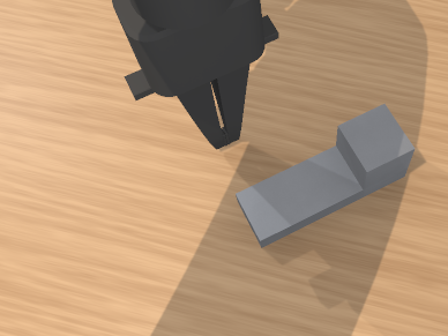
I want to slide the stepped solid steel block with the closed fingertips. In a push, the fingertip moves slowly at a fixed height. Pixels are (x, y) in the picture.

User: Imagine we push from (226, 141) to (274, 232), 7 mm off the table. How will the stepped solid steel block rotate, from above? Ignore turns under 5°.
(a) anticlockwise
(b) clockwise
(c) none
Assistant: a
